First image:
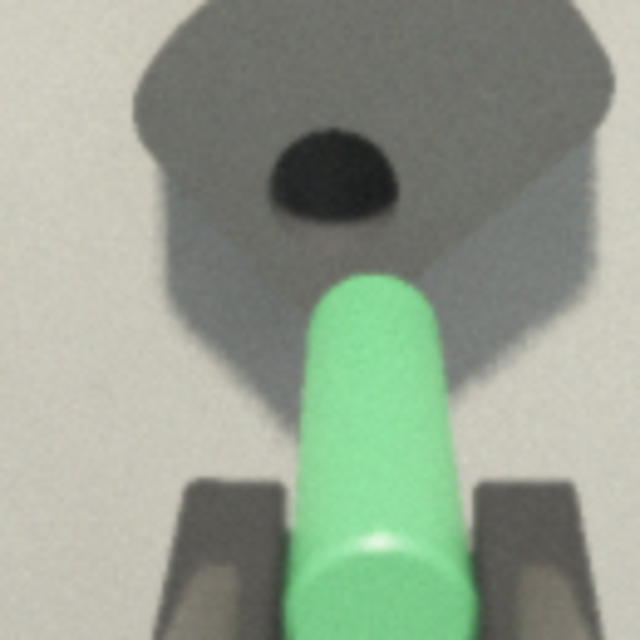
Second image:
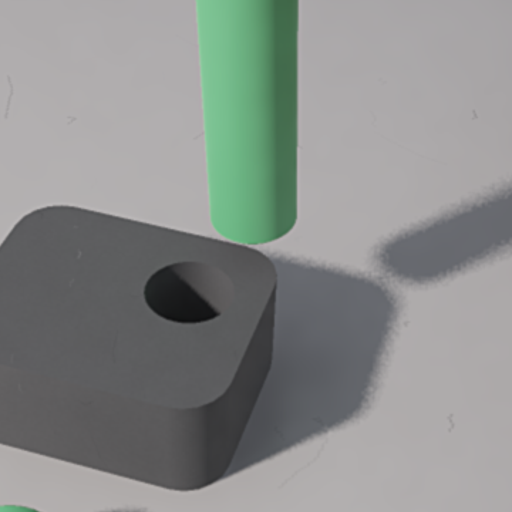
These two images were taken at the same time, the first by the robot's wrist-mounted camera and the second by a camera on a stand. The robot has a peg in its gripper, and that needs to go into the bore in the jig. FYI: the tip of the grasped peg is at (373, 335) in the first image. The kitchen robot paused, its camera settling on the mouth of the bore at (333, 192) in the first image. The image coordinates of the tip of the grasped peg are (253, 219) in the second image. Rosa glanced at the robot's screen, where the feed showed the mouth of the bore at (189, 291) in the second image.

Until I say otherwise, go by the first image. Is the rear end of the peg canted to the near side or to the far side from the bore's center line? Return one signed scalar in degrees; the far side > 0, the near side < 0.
-3

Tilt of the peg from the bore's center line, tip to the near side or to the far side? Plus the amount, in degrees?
far side, 3°

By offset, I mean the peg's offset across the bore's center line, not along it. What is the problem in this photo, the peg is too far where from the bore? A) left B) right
B

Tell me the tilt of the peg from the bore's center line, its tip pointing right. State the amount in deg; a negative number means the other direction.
-1

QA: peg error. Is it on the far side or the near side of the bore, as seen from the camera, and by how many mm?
Far side, 16.6 mm
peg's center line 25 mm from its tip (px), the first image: (375, 407)
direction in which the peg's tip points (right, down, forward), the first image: [-0.02, -0.30, 0.95]
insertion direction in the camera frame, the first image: [0.00, -0.35, 0.94]
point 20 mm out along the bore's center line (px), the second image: (187, 207)
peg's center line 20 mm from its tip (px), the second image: (251, 131)
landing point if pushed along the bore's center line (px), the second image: (252, 246)
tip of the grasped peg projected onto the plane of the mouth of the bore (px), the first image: (373, 315)

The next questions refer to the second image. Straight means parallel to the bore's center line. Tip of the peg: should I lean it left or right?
Left.

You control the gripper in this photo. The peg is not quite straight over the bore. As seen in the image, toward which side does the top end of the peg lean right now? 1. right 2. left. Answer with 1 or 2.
2
